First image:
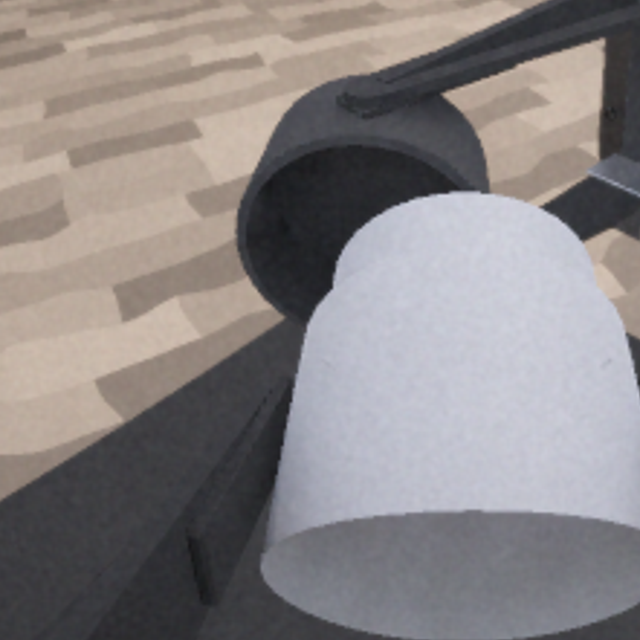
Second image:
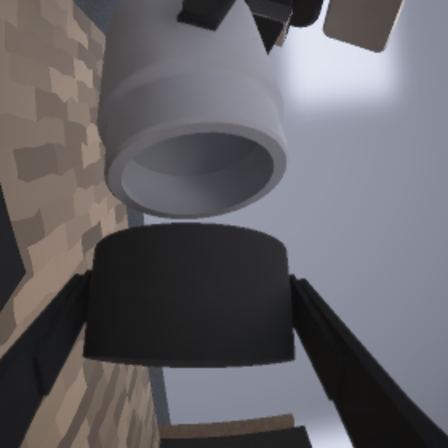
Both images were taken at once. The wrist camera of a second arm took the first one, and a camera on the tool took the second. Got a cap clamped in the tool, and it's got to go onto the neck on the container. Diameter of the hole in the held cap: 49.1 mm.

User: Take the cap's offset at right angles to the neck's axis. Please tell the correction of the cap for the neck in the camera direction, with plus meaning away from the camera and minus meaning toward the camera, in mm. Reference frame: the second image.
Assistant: -20 mm
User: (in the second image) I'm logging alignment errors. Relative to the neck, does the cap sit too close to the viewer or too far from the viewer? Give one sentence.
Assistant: It sits too far from the viewer.
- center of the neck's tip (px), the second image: (198, 180)
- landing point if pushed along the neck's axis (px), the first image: (356, 301)
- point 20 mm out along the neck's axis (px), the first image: (463, 221)
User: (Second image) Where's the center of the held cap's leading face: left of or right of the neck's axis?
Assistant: left
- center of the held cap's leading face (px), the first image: (363, 252)
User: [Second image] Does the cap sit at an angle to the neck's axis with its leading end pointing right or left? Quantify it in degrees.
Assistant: right, 6°
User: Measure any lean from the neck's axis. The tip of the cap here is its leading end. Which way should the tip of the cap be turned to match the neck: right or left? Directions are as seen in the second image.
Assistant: Left
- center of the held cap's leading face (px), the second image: (190, 259)
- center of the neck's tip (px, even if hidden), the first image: (464, 291)
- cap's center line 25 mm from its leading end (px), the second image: (189, 347)
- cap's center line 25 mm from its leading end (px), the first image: (374, 188)
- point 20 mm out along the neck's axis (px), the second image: (207, 254)
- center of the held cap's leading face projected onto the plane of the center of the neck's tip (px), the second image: (186, 216)
